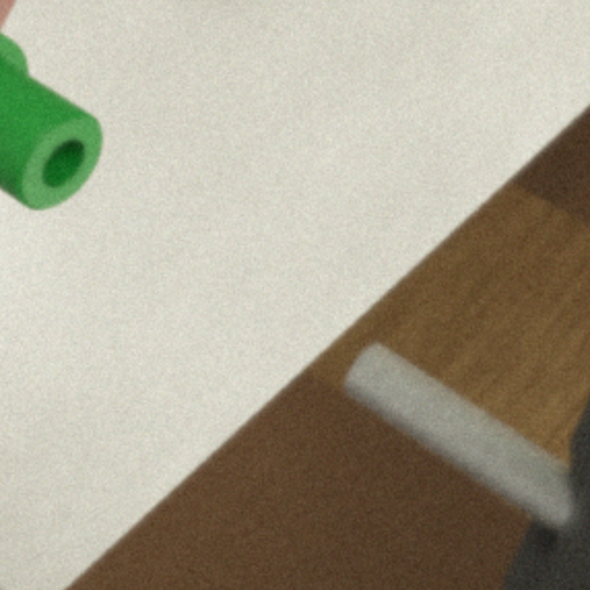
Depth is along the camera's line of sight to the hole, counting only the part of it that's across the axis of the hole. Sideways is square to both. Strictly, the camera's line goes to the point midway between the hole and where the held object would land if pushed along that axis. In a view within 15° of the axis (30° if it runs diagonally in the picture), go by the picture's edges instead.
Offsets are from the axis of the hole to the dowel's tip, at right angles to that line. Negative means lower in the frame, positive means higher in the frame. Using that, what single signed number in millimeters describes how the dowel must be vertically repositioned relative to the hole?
+0.7 mm
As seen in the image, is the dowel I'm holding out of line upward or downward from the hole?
downward
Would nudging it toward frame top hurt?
No
